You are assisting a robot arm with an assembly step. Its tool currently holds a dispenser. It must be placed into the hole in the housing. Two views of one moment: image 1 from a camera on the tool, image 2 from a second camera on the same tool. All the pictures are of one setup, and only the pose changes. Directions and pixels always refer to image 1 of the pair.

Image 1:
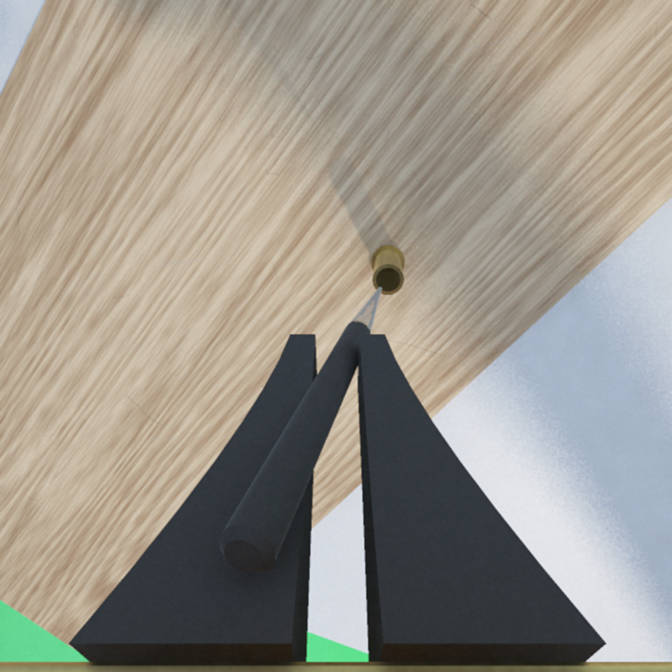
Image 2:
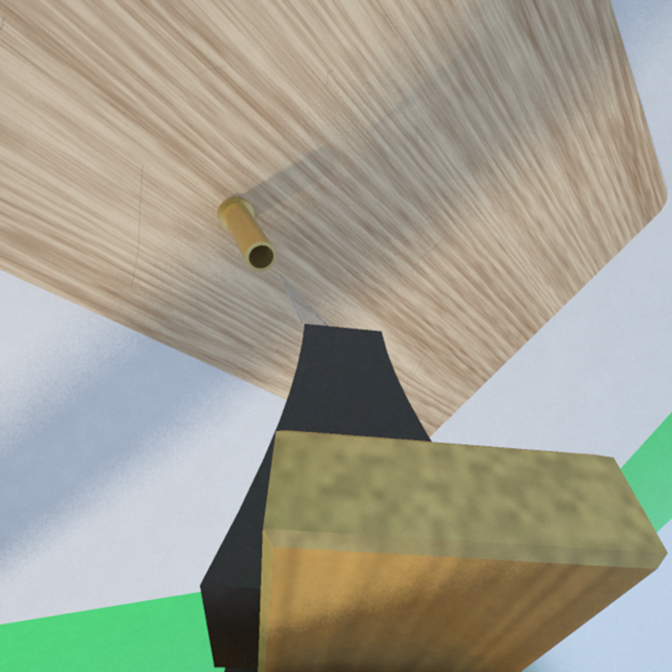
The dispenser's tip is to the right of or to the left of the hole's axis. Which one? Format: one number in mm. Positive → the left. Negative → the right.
2.8
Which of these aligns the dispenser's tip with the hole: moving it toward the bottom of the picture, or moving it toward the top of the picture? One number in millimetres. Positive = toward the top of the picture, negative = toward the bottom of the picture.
-1.1
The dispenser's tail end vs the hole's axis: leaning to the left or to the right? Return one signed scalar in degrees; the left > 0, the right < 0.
6
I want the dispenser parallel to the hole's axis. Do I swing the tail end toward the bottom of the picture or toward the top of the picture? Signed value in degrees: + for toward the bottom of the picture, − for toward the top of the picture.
-3
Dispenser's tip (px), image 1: [380, 288]
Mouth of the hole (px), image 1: [388, 279]
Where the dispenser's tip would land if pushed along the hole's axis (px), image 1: [381, 276]

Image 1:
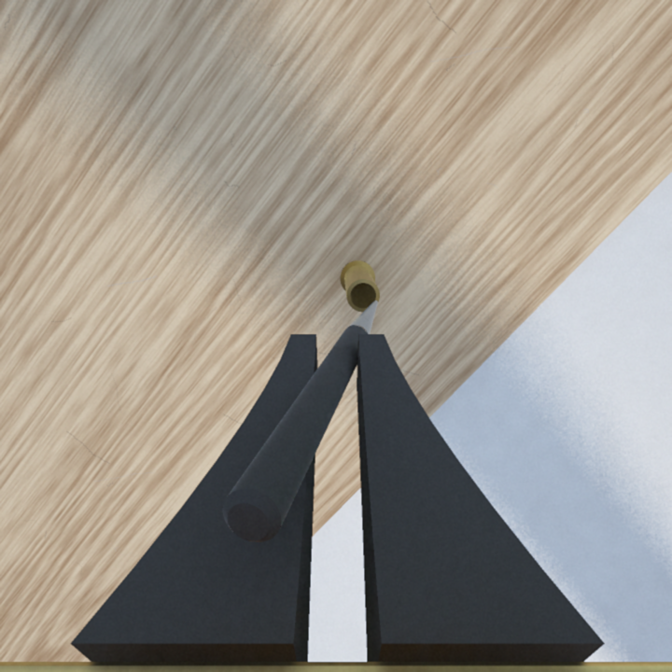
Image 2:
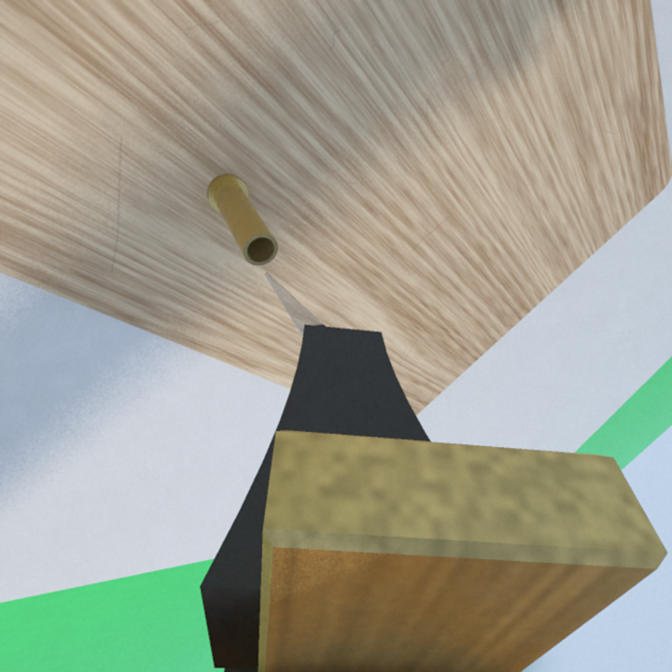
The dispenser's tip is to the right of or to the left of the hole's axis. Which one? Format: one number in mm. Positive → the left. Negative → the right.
-3.9
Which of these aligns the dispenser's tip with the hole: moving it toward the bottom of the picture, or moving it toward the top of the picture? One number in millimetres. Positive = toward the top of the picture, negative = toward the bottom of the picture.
0.7
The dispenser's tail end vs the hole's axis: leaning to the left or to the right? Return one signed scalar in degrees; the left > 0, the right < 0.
11
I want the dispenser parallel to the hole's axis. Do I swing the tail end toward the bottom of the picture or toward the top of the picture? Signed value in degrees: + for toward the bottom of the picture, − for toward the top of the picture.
-1
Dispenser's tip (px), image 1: [376, 302]
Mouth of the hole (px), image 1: [363, 295]
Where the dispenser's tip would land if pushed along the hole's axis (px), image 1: [374, 297]

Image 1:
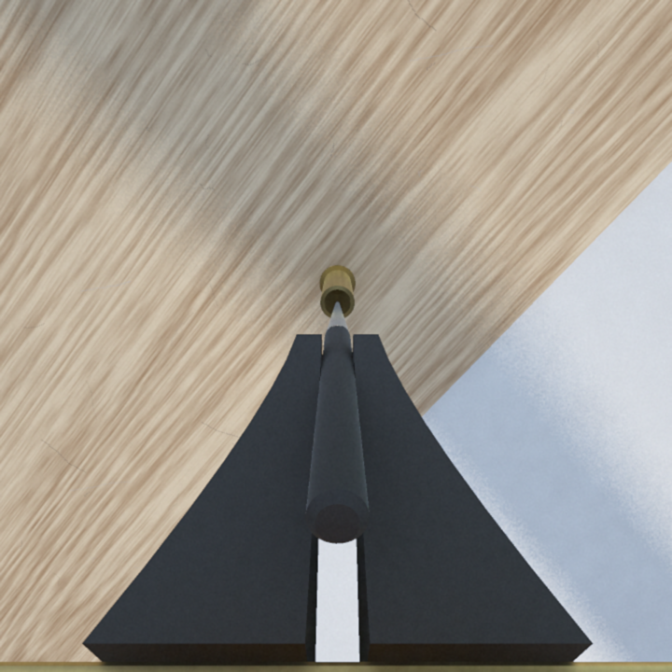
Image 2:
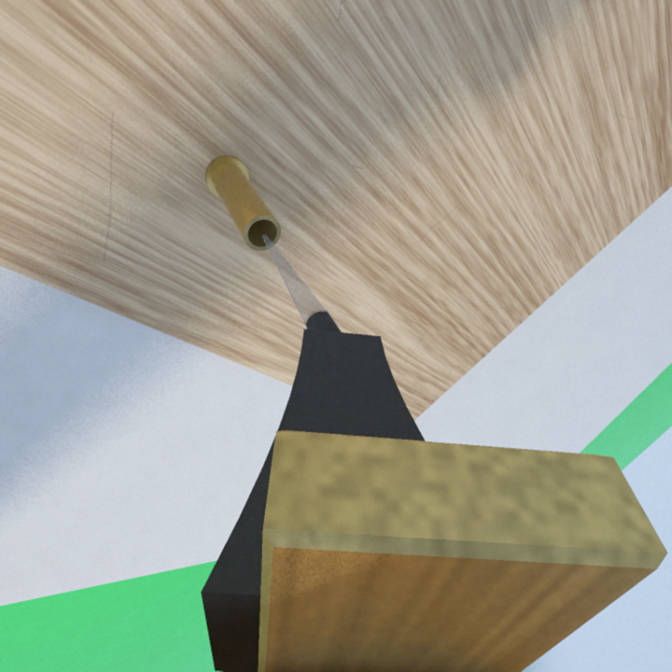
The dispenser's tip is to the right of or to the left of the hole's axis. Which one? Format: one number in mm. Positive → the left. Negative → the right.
0.0
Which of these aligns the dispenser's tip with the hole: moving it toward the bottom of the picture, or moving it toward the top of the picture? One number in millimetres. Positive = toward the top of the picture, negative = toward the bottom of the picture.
0.0
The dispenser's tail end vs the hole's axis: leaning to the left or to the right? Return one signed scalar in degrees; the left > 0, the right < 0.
0
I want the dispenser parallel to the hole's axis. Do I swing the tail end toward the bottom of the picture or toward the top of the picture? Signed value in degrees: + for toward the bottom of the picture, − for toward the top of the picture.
0
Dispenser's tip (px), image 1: [337, 303]
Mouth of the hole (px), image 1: [337, 302]
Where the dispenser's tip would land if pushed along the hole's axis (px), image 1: [337, 302]

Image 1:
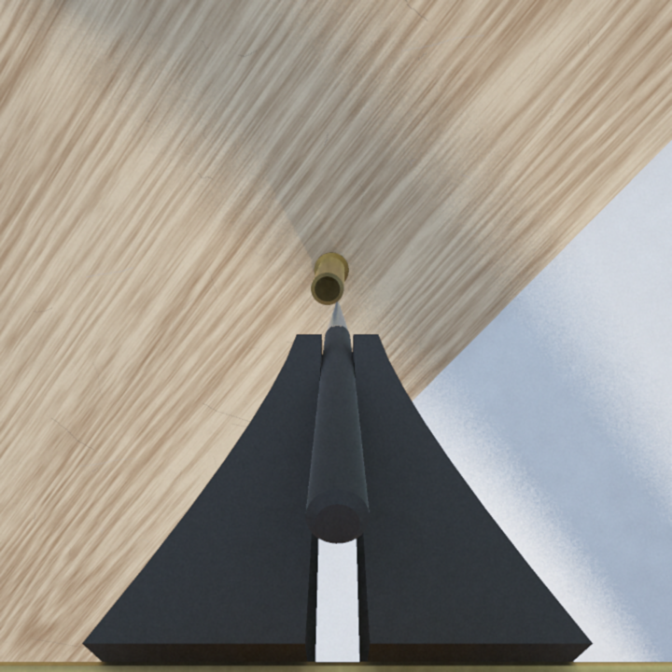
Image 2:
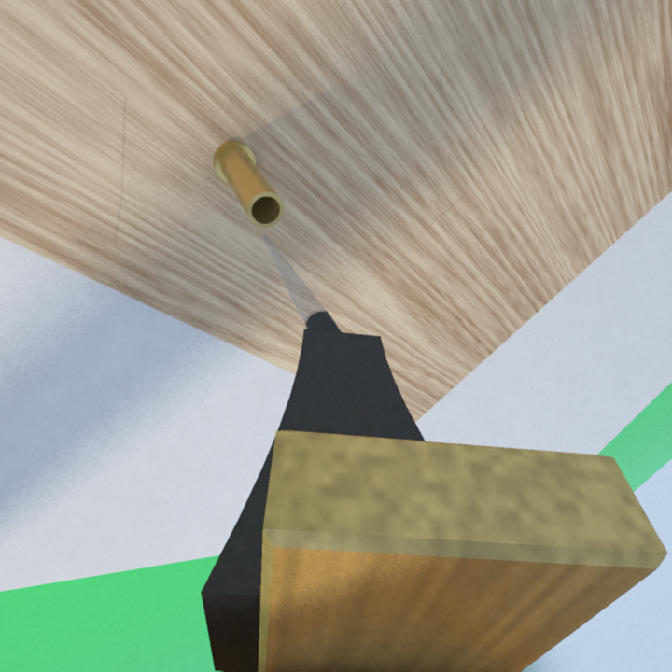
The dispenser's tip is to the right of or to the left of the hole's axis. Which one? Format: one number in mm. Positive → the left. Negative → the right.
-3.9
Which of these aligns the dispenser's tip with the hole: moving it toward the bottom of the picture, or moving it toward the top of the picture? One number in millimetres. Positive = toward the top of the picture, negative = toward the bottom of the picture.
3.2
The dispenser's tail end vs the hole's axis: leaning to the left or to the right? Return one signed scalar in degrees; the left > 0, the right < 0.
-1
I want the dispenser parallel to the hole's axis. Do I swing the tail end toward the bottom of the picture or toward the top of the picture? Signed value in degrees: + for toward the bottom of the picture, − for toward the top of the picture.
2
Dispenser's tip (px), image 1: [337, 303]
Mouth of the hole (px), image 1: [327, 289]
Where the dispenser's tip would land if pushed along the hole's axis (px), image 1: [338, 297]
